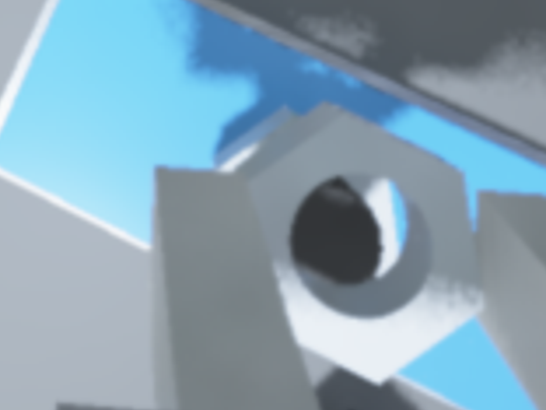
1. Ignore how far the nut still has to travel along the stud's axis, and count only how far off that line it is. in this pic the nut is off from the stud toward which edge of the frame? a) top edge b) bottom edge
a

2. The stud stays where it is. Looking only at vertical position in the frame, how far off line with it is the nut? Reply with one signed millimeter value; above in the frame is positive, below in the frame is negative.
+6 mm
